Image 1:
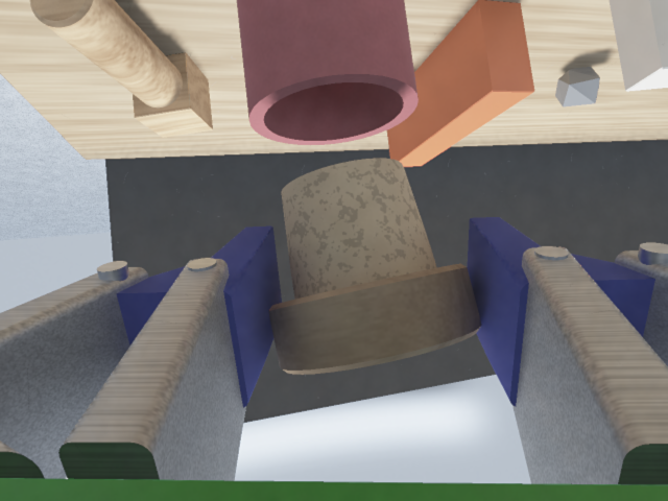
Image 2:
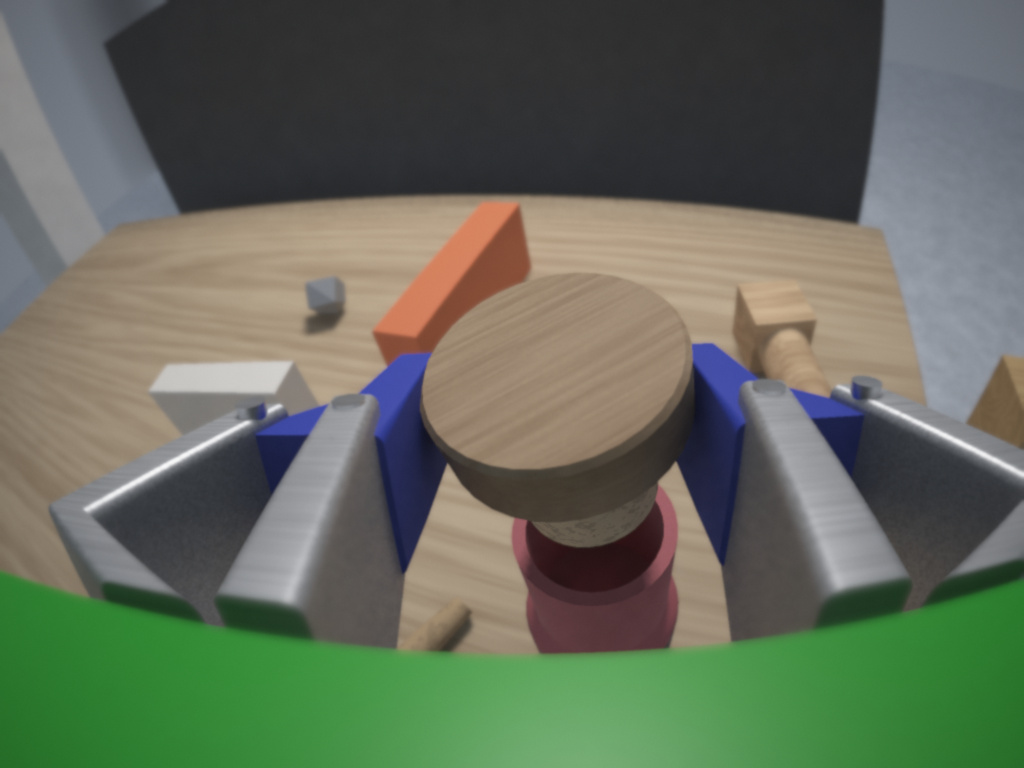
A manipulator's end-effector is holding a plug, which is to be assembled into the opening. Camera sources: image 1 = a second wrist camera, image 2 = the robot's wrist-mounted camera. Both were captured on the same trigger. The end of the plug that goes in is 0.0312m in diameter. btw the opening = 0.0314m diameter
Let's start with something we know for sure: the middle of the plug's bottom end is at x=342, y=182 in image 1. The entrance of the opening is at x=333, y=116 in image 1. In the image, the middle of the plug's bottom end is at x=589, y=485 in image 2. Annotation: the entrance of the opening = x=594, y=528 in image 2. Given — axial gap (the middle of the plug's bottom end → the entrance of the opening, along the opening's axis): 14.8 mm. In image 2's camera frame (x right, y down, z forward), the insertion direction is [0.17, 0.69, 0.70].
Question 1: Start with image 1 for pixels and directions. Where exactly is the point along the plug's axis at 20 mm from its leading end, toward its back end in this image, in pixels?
x=361, y=268
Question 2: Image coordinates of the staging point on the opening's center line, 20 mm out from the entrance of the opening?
x=344, y=203
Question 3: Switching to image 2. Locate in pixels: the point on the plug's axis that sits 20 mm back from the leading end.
x=571, y=425
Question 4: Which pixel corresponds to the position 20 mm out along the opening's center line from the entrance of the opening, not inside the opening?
x=588, y=478
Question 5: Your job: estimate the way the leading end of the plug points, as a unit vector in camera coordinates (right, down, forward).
[0.27, 0.66, 0.70]
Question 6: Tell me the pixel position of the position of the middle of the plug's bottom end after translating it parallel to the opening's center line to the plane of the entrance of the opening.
x=593, y=520
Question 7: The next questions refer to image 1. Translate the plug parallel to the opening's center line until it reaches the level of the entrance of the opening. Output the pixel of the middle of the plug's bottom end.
x=334, y=119
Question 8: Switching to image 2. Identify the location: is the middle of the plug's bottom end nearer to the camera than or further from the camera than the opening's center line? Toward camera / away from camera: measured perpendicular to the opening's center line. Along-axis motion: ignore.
further
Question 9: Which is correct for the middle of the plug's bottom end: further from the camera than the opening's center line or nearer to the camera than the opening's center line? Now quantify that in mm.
further, 1.9 mm
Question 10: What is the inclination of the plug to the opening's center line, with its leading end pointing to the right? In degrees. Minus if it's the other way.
6
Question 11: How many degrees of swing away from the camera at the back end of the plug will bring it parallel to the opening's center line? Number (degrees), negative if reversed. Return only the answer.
1
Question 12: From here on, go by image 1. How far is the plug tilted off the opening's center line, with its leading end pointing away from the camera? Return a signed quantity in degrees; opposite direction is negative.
1
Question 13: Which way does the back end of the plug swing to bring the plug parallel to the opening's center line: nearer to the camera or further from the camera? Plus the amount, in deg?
further, 1°
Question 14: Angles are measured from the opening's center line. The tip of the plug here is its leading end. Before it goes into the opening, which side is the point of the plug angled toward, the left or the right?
It's angled toward the left.
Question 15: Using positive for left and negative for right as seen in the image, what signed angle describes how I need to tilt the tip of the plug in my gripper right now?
-6°
